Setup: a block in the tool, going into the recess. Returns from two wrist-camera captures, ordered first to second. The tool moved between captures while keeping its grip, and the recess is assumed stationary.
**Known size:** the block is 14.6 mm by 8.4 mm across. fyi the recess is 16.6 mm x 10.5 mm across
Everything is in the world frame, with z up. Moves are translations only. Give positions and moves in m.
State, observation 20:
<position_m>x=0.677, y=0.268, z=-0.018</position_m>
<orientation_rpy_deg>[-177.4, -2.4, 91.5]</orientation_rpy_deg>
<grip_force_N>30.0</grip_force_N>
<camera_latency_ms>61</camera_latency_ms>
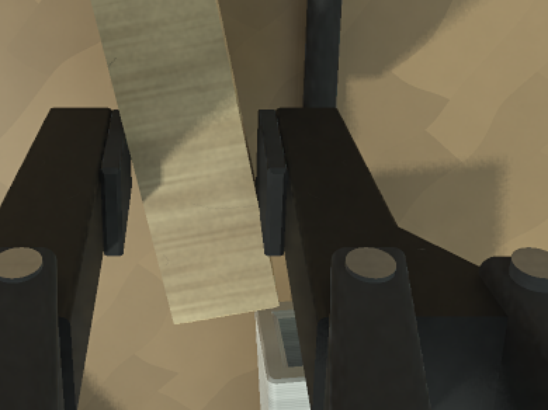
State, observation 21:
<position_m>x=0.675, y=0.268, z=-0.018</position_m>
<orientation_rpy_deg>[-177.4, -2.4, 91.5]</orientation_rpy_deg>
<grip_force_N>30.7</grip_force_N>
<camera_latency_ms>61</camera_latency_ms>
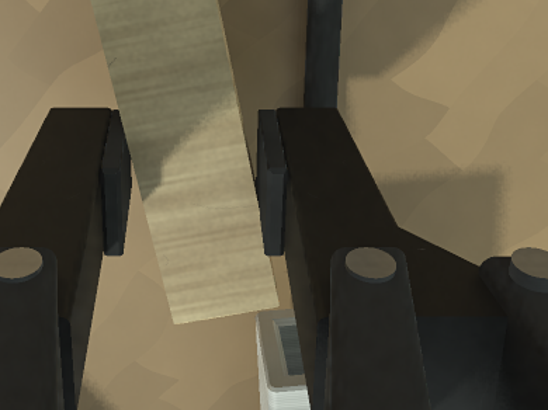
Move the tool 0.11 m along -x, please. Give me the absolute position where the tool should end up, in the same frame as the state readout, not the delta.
x=0.565, y=0.268, z=-0.018
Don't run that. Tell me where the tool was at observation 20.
x=0.677, y=0.268, z=-0.018
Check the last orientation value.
[-177.4, -2.4, 91.5]
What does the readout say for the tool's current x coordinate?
0.675
